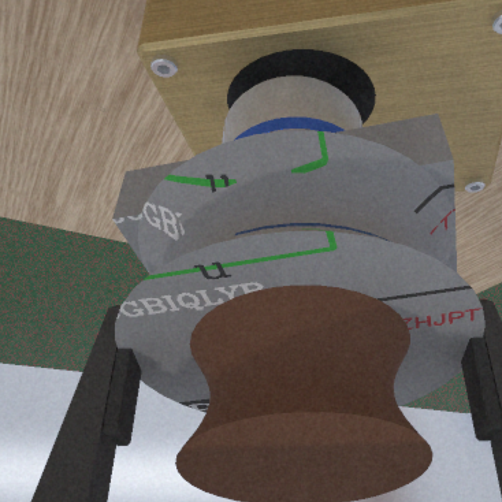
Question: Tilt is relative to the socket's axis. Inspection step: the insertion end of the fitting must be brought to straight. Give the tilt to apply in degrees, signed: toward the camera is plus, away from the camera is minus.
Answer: 13°
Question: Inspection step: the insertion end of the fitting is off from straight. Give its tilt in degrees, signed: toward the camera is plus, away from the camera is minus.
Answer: -13°
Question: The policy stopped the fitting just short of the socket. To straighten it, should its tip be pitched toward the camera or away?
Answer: Its tip should be pitched toward the camera.
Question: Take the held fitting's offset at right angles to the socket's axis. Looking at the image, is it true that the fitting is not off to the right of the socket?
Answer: Yes
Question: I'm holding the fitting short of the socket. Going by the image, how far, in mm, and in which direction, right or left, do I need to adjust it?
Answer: 2 mm, right
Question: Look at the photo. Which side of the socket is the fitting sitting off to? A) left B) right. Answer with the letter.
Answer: A
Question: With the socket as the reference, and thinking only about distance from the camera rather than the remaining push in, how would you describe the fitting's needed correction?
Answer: Further from the camera
